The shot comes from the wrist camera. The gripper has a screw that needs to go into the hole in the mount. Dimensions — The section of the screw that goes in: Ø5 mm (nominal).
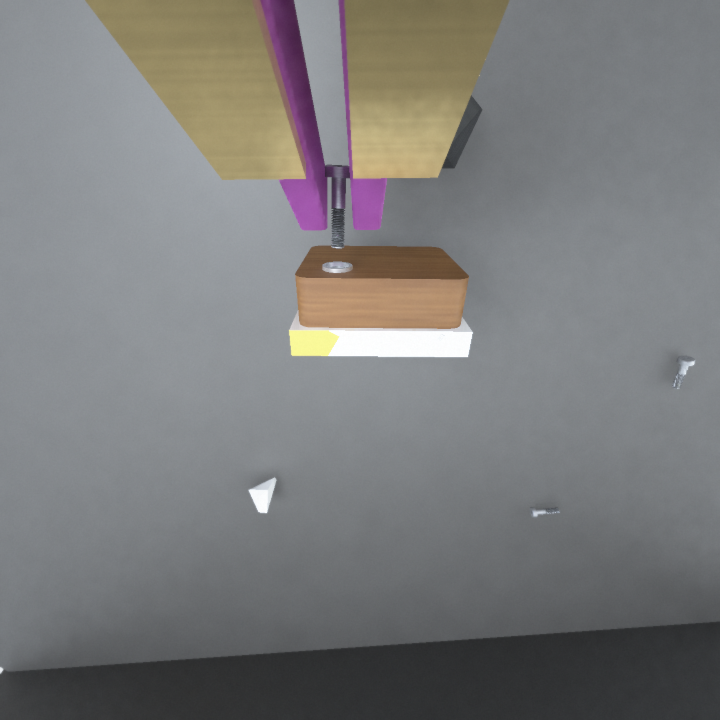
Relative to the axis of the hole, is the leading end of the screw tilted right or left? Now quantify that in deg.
left, 2°
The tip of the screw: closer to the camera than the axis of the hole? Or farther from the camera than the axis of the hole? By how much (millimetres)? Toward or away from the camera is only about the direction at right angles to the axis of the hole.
0 mm
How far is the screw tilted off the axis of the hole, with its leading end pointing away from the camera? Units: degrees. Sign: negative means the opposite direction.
-2
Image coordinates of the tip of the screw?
[337, 247]
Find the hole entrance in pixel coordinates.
[337, 265]
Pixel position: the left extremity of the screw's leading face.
[331, 247]
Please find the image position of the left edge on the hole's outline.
[328, 265]
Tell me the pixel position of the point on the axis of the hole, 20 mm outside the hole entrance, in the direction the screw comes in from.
[335, 206]
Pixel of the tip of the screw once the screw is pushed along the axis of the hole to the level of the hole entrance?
[338, 265]
